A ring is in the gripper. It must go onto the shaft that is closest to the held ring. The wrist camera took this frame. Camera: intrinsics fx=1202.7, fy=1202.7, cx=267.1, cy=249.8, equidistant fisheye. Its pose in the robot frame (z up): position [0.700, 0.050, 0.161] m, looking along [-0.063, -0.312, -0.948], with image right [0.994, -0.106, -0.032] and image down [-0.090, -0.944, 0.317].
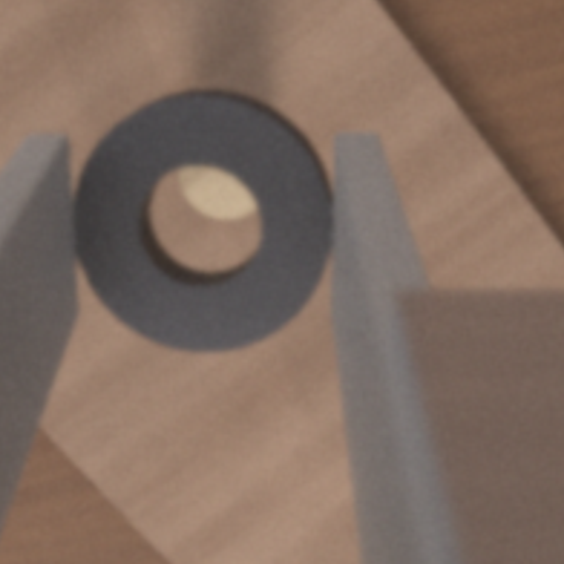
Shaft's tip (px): [225, 174]
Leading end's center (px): [208, 214]
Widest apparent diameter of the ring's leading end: 252 px
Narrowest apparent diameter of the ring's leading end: 241 px
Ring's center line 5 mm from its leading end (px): [201, 224]
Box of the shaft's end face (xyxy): [179, 129, 272, 219]
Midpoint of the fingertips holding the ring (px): [203, 225]
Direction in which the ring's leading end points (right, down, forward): [0.11, -0.24, 0.96]
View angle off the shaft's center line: 15 degrees
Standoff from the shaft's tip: 12.5 mm
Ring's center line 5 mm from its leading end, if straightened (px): [205, 228]
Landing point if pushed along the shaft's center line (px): [217, 183]

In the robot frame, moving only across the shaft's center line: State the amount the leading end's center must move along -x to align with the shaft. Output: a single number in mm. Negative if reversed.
-1.2

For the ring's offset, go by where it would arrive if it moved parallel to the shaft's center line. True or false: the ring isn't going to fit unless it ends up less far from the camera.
True

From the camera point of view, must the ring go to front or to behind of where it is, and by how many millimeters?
To front, 1.4 mm

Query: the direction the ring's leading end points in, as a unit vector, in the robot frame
[0.07, -0.08, -0.99]

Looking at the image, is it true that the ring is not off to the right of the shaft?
Yes

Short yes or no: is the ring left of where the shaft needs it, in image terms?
Yes
